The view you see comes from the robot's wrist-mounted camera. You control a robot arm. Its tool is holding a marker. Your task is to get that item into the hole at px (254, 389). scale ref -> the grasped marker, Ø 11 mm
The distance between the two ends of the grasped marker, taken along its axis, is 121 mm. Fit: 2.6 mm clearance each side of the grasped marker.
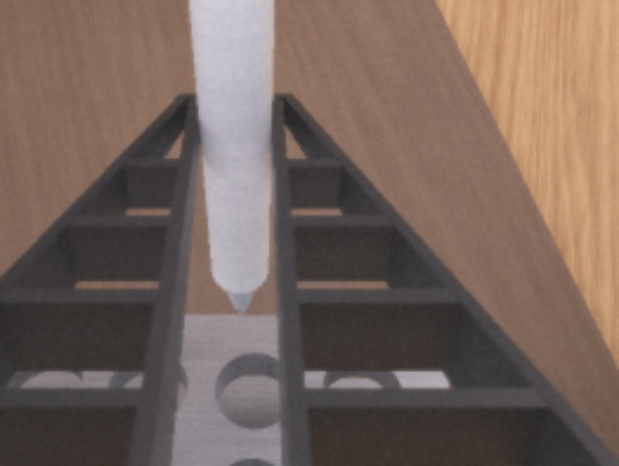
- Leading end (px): (241, 313)
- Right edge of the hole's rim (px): (294, 388)
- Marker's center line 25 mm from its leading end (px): (239, 249)
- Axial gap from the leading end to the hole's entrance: 6.4 mm
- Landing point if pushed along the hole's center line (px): (241, 332)

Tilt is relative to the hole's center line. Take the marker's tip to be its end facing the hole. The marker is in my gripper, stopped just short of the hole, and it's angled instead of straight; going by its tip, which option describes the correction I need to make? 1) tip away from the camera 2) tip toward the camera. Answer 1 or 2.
2

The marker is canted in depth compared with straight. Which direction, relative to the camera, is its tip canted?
Away from the camera

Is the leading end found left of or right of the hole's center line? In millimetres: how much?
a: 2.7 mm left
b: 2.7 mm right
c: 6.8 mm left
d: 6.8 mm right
a

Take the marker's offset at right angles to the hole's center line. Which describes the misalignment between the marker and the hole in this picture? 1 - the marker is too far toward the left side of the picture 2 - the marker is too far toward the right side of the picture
1

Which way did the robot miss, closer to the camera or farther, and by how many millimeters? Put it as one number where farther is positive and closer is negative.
+13.2 mm
